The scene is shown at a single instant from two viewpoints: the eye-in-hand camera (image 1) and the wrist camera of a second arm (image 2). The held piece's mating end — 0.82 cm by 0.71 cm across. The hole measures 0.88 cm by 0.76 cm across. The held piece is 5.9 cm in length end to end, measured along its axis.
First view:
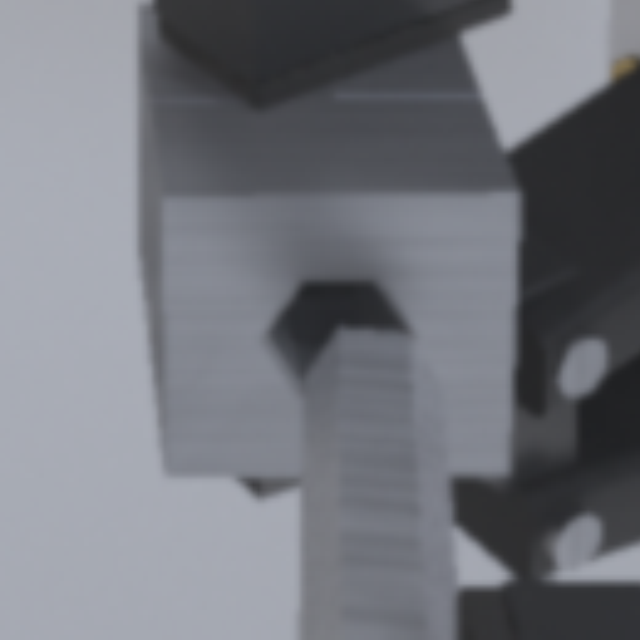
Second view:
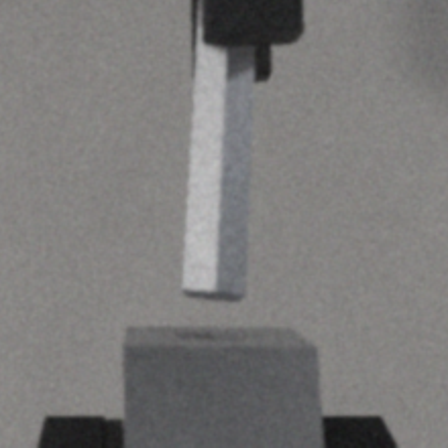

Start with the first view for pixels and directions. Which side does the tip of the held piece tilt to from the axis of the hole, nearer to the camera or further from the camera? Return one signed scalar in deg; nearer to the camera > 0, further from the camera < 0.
-7

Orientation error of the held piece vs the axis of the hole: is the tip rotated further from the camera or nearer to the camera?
Further

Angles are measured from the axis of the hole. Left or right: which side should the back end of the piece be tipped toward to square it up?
Right

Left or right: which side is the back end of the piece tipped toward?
Left

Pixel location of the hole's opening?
(338, 338)

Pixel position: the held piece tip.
(372, 380)

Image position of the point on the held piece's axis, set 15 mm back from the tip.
(377, 533)

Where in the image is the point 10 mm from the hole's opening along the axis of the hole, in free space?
(363, 445)

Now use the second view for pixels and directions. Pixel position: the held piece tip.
(212, 298)

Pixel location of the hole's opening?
(213, 335)

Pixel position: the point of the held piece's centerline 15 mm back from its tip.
(219, 167)

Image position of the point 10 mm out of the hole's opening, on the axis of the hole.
(210, 245)

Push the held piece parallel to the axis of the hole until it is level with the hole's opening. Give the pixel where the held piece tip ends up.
(214, 337)

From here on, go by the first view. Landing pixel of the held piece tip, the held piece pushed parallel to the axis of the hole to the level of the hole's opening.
(361, 337)
